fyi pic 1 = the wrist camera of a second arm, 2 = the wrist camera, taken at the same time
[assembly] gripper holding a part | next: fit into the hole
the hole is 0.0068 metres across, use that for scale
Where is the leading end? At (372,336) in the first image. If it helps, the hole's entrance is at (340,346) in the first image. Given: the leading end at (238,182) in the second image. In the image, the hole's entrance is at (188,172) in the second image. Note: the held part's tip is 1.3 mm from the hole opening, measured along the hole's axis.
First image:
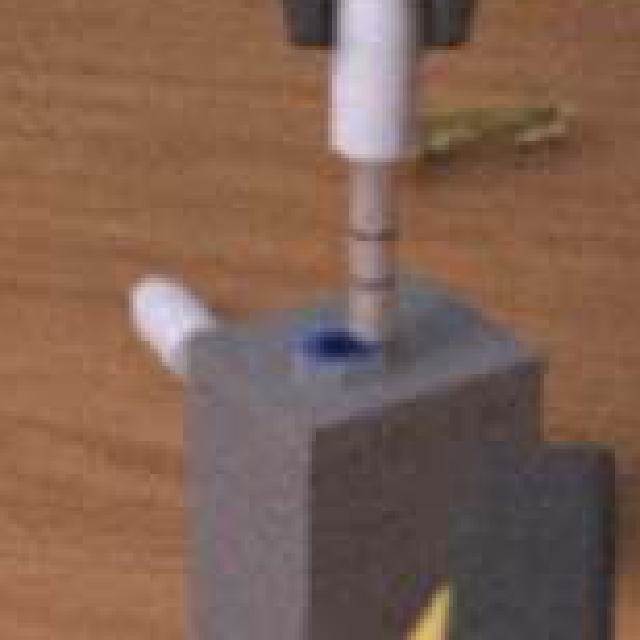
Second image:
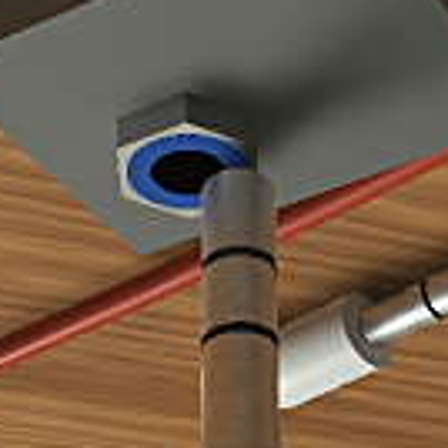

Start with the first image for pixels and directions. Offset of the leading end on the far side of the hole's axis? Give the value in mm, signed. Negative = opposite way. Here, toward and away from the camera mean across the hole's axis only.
1

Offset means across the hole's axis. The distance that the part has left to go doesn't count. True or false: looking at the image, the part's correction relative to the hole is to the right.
False

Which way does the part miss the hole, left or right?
right
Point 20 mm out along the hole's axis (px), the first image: (343,218)
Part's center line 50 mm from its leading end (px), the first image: (379,6)
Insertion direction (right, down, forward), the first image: [-0.06, 0.93, 0.36]
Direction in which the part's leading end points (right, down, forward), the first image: [-0.06, 0.93, 0.37]
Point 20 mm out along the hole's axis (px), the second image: (187,366)
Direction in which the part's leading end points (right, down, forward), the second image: [0.00, -0.82, 0.57]
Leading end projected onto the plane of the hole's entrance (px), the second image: (238,170)
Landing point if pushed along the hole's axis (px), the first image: (372,344)
